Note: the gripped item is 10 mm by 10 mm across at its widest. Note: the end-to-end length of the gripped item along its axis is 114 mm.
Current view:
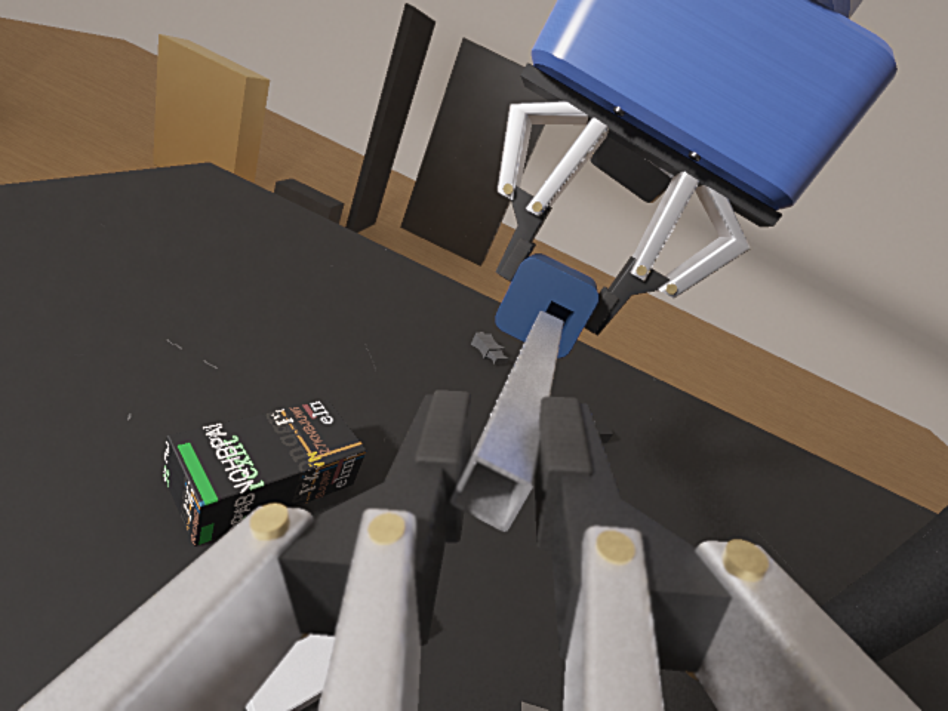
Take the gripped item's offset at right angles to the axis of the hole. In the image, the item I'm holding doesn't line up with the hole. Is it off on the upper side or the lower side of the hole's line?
upper
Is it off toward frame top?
Yes
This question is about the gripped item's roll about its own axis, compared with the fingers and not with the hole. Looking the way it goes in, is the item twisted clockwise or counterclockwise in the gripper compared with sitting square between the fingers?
It's twisted clockwise in the gripper.
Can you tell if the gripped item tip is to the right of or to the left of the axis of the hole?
left
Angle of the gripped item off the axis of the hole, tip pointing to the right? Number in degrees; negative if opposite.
0
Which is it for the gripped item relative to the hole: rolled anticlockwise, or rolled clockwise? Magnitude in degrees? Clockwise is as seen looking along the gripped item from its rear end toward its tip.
1 degree anticlockwise
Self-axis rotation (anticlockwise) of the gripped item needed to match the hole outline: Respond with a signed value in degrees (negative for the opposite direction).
-1
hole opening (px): (556, 317)
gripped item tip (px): (546, 327)
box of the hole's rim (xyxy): [539, 300, 574, 334]
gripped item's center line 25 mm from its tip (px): (540, 344)
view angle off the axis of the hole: 12 degrees
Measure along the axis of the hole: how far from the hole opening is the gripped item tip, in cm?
Can't tell exactly from nearly end-on: probably 0.80 to 2.90 cm. A side view would settle it.
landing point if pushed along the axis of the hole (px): (550, 314)
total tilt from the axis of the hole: 0 degrees
